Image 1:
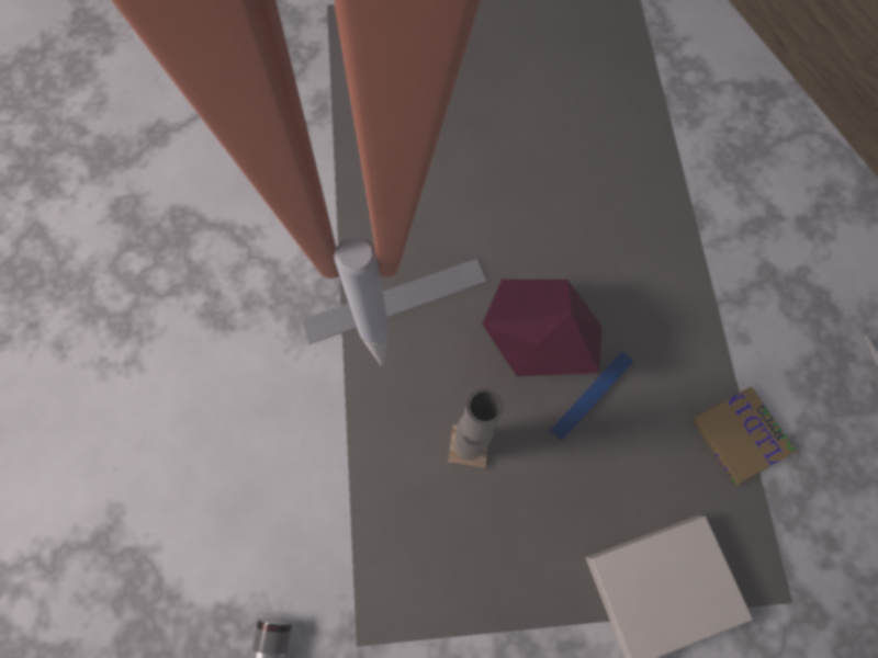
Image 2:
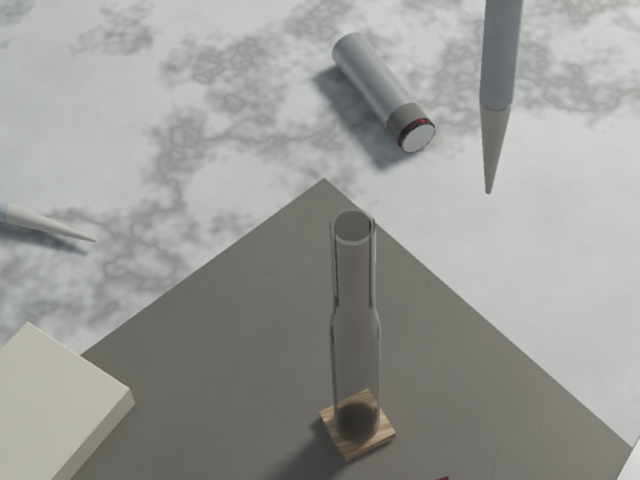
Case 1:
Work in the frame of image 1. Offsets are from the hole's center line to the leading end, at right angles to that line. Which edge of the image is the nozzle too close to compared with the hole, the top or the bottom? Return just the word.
top
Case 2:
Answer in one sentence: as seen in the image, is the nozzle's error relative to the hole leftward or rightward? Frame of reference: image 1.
Its error is leftward.
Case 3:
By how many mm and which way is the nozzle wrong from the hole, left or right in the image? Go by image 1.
38 mm left
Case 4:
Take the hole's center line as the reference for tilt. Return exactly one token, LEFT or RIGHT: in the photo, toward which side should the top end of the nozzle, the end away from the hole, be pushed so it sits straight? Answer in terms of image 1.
LEFT
